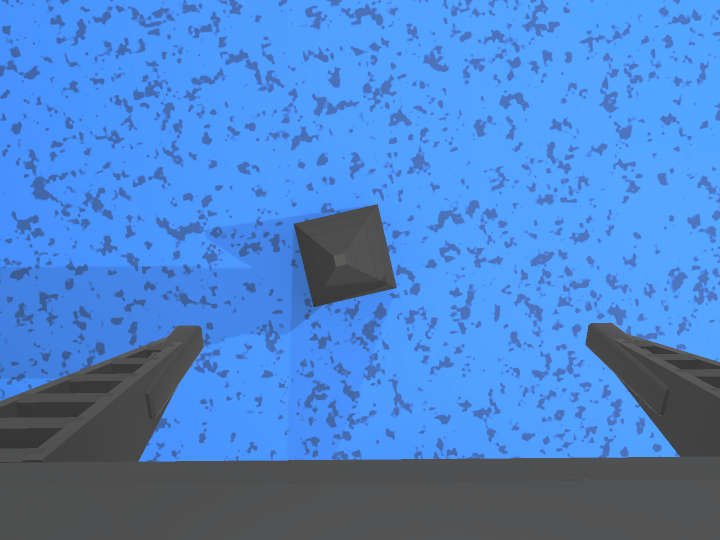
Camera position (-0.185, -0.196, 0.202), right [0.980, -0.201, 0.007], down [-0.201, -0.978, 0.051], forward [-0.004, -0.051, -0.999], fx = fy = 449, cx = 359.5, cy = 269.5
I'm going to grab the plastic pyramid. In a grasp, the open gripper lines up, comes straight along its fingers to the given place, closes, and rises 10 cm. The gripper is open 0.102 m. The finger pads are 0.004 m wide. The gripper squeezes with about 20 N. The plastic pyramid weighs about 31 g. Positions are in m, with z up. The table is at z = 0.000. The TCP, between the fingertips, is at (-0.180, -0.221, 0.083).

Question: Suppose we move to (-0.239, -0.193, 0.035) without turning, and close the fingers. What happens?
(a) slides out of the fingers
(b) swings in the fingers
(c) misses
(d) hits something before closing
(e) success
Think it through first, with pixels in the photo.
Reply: Open fingertips: (75, 268) and (350, 266)
Their height above the table: 0.035 m
Way in: a finger hits the plastic pyramid at (352, 271).
Answer: d
